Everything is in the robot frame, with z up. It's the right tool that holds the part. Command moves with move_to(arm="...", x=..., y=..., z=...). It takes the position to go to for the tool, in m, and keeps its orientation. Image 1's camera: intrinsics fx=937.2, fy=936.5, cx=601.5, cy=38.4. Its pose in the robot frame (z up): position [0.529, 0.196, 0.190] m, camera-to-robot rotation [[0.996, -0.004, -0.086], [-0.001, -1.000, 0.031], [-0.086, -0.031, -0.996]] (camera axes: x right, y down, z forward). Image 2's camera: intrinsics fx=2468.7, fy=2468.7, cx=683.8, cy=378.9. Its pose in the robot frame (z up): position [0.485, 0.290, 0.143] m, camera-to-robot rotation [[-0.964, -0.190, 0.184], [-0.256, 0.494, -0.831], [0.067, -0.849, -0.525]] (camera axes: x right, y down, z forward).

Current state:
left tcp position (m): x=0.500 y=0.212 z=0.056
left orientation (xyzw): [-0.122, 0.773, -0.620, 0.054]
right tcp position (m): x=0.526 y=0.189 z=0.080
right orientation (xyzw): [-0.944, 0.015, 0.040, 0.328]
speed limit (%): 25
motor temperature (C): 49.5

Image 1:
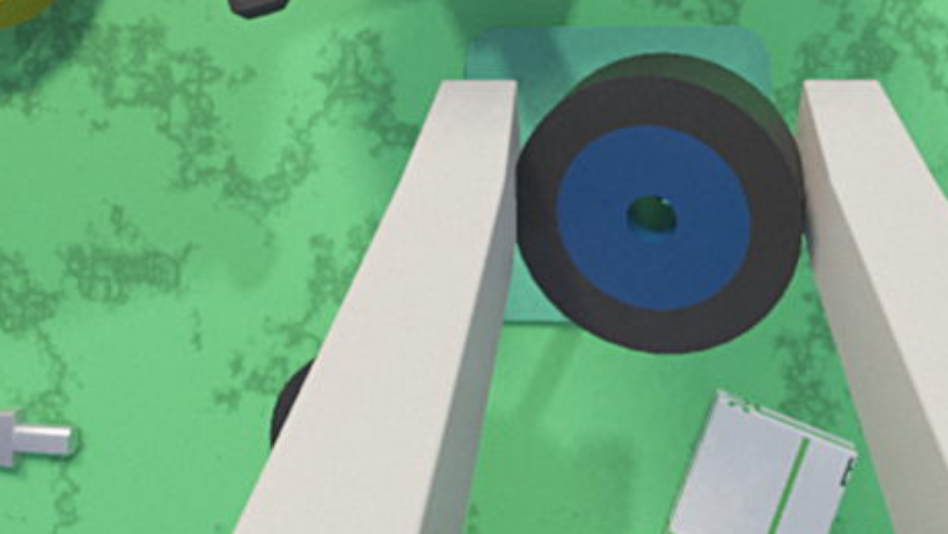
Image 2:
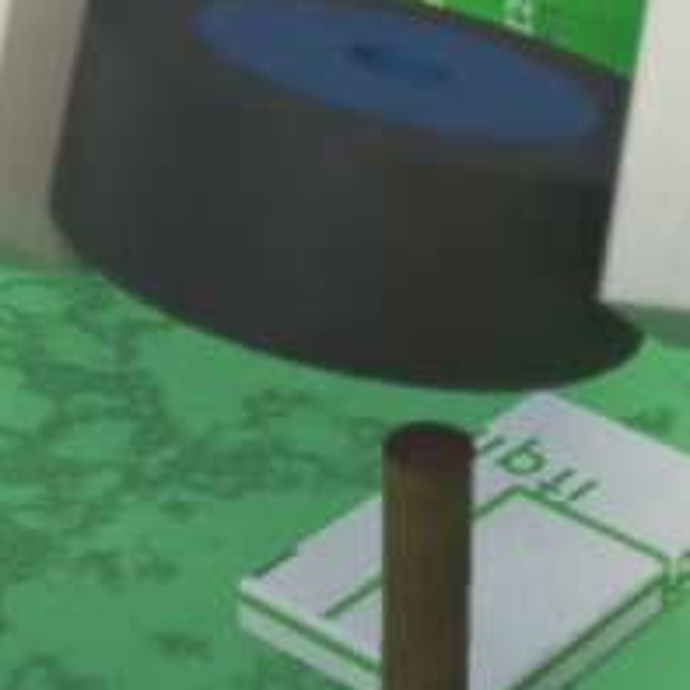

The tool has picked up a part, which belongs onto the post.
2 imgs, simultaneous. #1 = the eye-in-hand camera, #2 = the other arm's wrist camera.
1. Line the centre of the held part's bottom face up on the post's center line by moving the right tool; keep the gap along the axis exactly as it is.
move_to(arm="right", x=0.523, y=0.186, z=0.080)
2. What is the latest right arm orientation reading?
[-0.944, 0.015, 0.040, 0.328]
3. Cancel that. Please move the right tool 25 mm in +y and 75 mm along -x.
move_to(arm="right", x=0.451, y=0.214, z=0.080)
